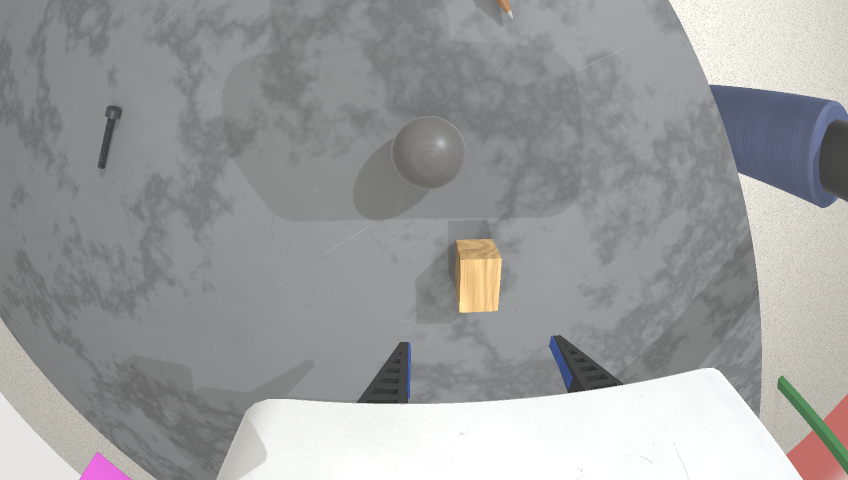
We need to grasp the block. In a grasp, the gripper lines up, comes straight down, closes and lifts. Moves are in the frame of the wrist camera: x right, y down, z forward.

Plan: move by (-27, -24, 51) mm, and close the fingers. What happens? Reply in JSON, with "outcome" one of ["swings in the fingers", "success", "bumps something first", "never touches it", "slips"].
{"outcome": "bumps something first"}

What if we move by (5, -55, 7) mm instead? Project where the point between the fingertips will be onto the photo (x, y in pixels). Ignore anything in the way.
(494, 210)

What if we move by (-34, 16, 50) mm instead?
(404, 349)

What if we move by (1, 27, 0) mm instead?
(482, 405)

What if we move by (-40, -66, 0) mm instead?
(381, 181)
